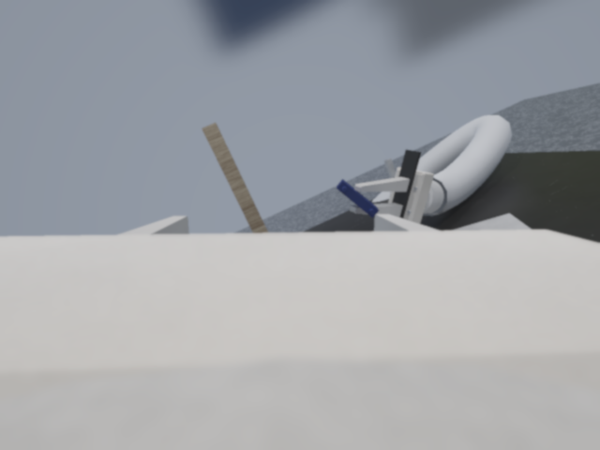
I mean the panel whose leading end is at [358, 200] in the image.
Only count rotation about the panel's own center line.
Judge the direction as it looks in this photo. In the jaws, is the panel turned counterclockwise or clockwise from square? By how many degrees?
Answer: Clockwise, 28.5°
